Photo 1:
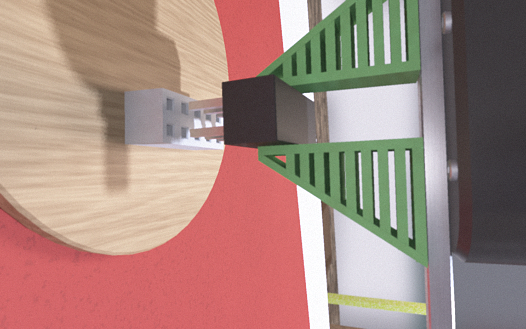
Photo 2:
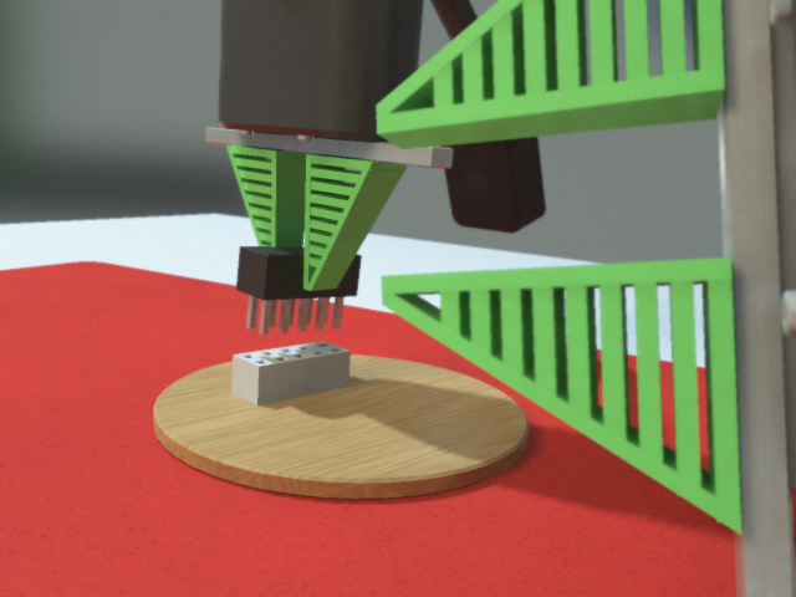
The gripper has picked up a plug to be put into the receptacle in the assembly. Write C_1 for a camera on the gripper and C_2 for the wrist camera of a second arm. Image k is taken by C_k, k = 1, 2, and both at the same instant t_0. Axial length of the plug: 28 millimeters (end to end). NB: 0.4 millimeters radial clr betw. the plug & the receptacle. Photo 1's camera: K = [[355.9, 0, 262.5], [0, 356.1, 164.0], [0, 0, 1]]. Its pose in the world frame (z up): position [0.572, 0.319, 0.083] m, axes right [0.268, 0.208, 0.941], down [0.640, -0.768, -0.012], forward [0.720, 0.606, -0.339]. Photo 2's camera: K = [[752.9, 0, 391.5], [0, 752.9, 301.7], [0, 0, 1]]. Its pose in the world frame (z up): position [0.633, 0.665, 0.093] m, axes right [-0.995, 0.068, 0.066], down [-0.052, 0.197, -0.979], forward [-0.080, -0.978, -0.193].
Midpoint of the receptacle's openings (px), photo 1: [197, 123]
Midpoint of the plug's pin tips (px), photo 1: [218, 125]
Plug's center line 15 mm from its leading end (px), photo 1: [259, 121]
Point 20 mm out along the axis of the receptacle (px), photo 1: [250, 120]
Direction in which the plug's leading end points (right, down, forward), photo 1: [-0.92, 0.05, 0.38]
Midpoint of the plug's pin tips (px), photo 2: [294, 328]
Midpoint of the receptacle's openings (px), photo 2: [293, 352]
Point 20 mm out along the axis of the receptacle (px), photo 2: [295, 298]
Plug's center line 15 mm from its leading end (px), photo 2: [298, 287]
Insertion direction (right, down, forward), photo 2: [-0.07, 0.98, 0.19]
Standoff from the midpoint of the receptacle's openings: 0.87 cm
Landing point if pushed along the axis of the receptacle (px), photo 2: [293, 351]
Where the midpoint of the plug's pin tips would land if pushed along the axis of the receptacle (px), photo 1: [195, 127]
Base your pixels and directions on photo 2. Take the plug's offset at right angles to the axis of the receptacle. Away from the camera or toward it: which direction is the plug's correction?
Toward the camera.
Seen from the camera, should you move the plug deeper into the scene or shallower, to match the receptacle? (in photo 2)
Shallower
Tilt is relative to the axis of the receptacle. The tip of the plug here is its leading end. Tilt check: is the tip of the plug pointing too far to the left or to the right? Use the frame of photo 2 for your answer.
left
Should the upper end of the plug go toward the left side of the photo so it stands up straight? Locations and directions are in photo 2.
Yes
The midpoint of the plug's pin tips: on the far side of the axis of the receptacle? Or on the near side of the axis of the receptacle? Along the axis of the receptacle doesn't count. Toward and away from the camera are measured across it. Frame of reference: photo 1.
Near side
